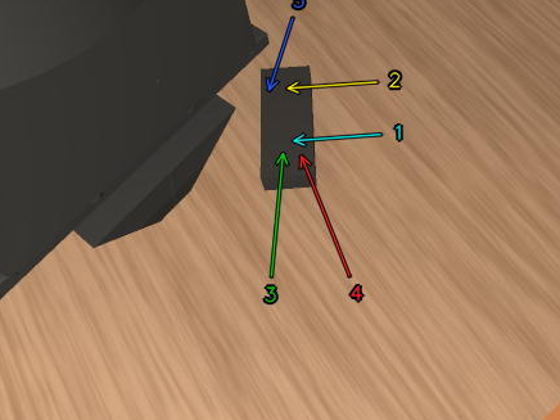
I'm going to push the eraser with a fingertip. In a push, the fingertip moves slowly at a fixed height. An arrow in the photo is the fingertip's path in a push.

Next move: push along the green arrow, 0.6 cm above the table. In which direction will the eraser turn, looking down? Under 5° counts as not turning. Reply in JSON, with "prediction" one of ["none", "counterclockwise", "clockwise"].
{"prediction": "none"}
